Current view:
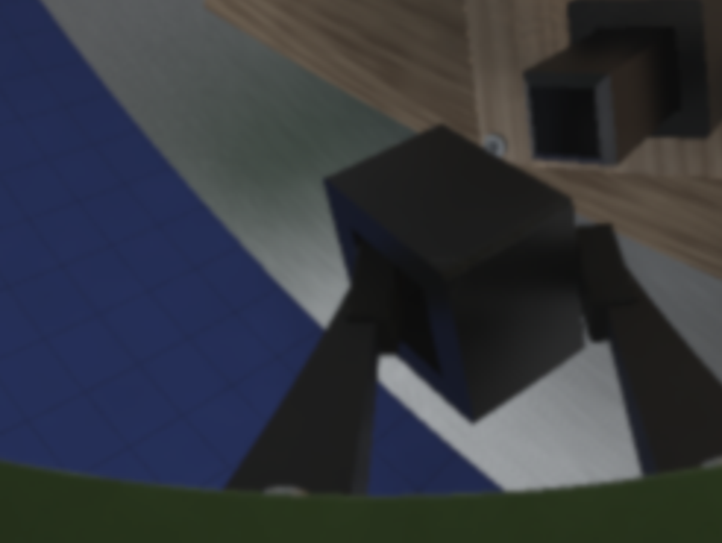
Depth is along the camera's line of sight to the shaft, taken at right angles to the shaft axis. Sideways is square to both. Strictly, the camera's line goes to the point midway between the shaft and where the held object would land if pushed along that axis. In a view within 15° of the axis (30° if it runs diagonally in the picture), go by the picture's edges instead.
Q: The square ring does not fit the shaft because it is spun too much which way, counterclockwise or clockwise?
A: clockwise

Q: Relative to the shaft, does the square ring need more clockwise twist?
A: No.

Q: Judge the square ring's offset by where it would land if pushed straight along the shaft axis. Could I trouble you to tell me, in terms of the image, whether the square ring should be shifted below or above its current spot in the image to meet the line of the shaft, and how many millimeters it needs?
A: Above, 9.7 mm

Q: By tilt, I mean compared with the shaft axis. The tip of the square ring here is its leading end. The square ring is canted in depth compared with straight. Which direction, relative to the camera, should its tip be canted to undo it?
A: Away from the camera

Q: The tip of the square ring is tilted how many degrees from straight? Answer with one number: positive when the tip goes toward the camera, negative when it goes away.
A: +23°

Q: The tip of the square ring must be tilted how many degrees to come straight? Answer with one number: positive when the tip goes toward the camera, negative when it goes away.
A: -23°
